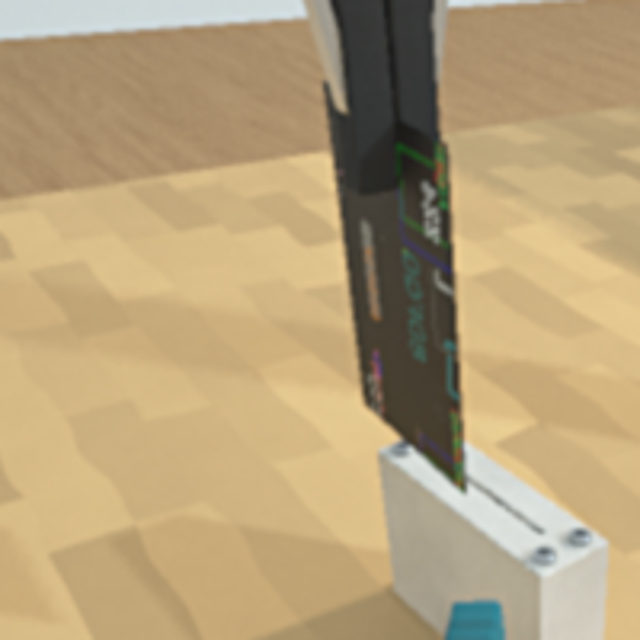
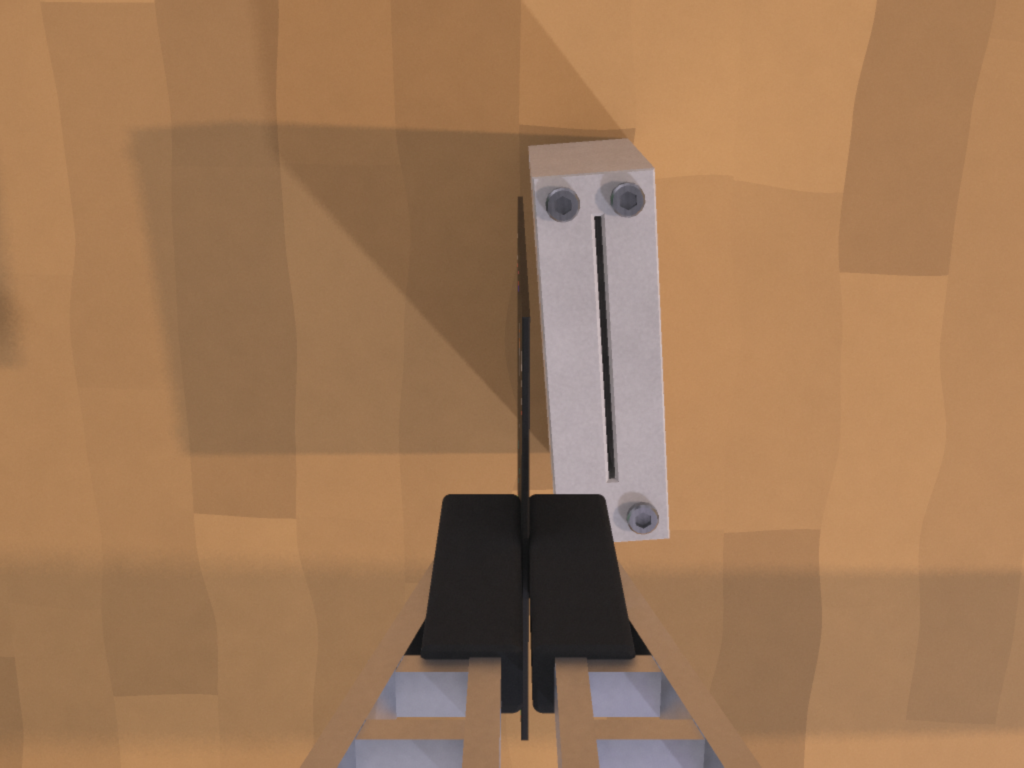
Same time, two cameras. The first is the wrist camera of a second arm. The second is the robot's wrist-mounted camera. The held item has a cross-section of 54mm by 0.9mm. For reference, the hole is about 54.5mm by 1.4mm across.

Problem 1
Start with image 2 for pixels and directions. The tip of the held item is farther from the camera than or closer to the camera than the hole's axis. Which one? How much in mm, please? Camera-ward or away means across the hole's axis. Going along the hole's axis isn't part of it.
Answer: closer, 9.2 mm

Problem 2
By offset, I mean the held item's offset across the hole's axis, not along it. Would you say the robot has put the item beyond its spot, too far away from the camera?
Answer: No

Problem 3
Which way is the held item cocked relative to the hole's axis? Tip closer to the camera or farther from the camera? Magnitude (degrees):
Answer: closer, 0.4°

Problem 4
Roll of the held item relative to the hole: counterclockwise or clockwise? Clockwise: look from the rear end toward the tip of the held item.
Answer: clockwise
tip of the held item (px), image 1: [412, 447]
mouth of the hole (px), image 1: [481, 488]
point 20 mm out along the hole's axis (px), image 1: [478, 428]
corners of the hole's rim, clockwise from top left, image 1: [426, 449], [430, 448], [542, 530], [538, 532]
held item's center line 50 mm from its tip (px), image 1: [395, 269]
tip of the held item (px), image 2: [519, 342]
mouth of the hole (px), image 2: [605, 352]
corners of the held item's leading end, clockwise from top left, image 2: [517, 204], [522, 204], [522, 472], [517, 472]
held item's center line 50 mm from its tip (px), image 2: [522, 435]
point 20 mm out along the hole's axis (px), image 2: [613, 381]
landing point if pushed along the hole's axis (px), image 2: [519, 320]
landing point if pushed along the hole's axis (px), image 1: [417, 497]

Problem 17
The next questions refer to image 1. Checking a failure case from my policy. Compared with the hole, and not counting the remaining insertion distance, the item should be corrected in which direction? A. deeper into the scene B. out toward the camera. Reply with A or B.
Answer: A

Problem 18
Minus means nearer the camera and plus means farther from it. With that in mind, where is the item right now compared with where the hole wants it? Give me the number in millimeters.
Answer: -2.5 mm
